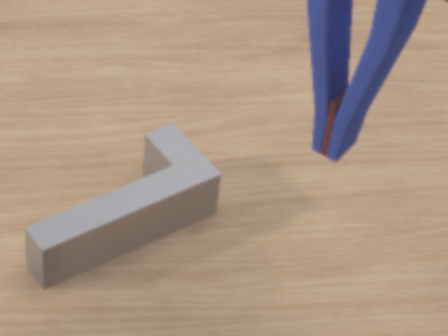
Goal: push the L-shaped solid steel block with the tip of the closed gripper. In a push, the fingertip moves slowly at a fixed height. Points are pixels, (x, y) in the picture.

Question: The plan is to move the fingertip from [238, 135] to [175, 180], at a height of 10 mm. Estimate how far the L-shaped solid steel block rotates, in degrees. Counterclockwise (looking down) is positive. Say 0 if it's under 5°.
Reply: 0

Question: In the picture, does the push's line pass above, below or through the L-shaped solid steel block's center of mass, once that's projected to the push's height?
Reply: Through it

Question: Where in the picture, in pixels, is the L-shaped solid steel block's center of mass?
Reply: [133, 208]

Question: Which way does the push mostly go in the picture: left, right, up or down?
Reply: left
